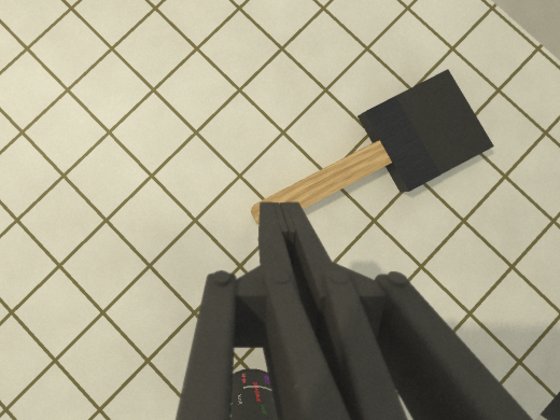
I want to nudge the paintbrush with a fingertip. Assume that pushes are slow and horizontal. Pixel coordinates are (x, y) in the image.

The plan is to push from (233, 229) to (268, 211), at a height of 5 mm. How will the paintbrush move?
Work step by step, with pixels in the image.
In the image, it goes mostly right.
The center of mass is at (388, 149).
The push's line passes through the center of mass.
Pushing right, through the center of mass, slides it with almost no turn.
Answer: It slides along with almost no turn.
